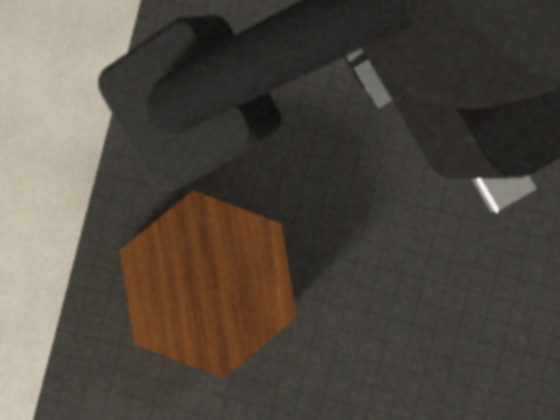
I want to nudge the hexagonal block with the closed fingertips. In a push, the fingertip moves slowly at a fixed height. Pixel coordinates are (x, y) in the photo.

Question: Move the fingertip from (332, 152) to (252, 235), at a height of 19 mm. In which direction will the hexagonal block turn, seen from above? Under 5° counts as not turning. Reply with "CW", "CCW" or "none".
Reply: none
